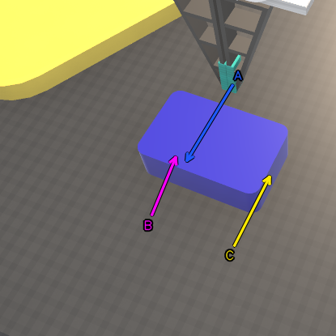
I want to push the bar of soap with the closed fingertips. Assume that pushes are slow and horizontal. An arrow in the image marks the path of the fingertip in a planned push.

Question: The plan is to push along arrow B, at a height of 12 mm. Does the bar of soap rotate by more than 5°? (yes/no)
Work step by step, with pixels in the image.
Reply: The push goes from [151, 215] to [175, 157].
In the image, it goes mostly up.
The center of mass is at [214, 149].
The push's line passes left of the center of mass.
Pushing up, left of the center of mass, turns it clockwise.
Answer: yes
